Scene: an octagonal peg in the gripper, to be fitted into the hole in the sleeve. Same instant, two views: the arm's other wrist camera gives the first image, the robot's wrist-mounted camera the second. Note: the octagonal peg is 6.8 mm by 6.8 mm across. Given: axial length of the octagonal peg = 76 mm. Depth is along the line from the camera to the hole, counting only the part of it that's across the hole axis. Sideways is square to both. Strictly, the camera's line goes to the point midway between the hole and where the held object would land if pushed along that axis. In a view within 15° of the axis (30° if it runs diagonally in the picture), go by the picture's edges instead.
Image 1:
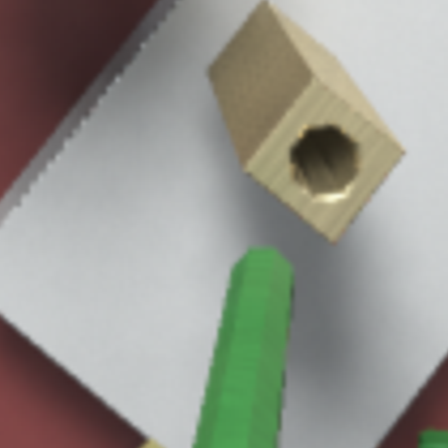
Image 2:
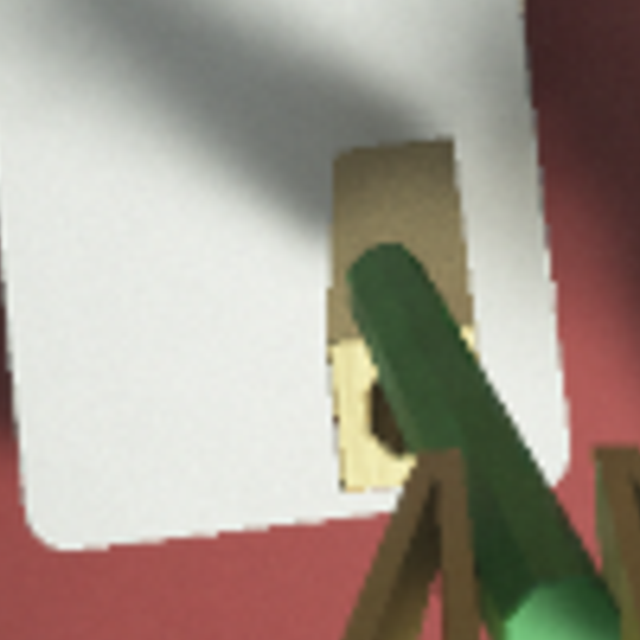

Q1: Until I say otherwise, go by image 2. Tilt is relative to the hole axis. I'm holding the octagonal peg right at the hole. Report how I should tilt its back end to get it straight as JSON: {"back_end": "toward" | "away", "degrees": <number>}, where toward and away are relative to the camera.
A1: {"back_end": "away", "degrees": 5}

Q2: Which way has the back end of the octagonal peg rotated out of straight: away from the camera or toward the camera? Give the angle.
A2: Toward the camera, 5°

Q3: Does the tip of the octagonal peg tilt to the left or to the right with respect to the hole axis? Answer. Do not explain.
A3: Left

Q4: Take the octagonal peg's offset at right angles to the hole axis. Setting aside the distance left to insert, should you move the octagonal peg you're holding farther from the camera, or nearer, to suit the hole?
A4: Farther
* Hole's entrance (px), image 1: [325, 161]
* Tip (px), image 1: [262, 279]
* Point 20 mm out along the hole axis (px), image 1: [352, 210]
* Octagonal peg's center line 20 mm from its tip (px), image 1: [253, 337]
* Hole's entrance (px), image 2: [408, 409]
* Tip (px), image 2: [385, 284]
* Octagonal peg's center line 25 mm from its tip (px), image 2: [427, 369]
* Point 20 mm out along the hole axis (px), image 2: [412, 511]
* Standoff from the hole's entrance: 7.0 mm
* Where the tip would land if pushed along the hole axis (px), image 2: [385, 256]
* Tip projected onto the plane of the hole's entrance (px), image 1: [256, 259]

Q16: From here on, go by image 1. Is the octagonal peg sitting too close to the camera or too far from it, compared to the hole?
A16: Too far

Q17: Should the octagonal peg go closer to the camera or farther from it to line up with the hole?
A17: Closer
